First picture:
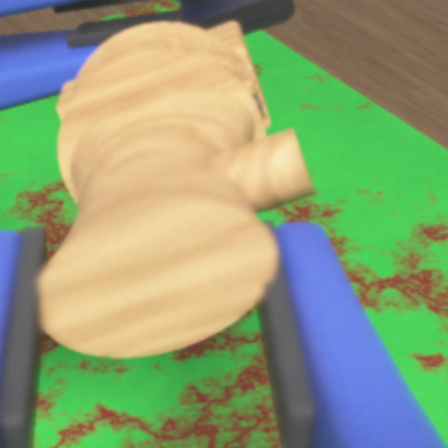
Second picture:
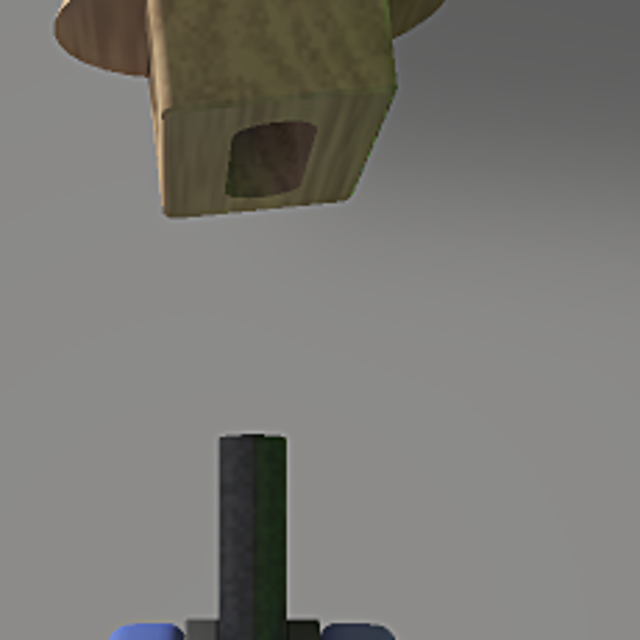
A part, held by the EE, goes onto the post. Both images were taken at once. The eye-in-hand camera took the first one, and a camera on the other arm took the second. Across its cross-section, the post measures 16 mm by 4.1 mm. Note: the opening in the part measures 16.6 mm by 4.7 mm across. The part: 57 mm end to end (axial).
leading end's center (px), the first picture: x=164, y=95
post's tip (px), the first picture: x=238, y=22
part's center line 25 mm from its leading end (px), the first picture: x=161, y=159
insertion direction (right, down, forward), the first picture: [-0.01, -0.51, 0.86]
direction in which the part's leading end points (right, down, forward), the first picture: [0.03, -0.42, 0.91]
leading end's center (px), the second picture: x=268, y=162
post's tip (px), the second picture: x=251, y=448
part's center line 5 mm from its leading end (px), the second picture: x=259, y=76
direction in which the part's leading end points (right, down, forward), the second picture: [0.11, 0.99, 0.02]
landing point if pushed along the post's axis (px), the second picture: x=268, y=427
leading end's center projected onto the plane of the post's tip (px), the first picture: x=161, y=54
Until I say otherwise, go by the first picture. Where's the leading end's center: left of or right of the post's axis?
left
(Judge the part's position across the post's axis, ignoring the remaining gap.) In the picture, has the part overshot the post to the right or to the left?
It has overshot to the left.
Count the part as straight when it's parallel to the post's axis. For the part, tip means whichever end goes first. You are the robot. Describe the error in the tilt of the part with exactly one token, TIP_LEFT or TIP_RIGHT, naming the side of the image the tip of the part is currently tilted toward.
TIP_RIGHT
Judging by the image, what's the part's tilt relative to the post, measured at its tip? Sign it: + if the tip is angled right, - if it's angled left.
1.5°
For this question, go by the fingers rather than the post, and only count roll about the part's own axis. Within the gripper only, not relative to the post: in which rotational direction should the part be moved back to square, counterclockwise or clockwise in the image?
Clockwise
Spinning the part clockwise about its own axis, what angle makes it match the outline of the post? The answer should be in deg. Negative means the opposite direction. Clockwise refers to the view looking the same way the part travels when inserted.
2.1
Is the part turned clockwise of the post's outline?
No.
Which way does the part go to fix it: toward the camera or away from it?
Toward the camera, 2.7 mm.
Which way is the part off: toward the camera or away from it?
Away from the camera, 2.7 mm.
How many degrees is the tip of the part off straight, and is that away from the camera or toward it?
6.2°, away from the camera
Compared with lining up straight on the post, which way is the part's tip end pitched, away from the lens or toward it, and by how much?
Away from the lens, 6.2°
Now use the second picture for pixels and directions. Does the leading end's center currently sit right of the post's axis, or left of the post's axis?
right
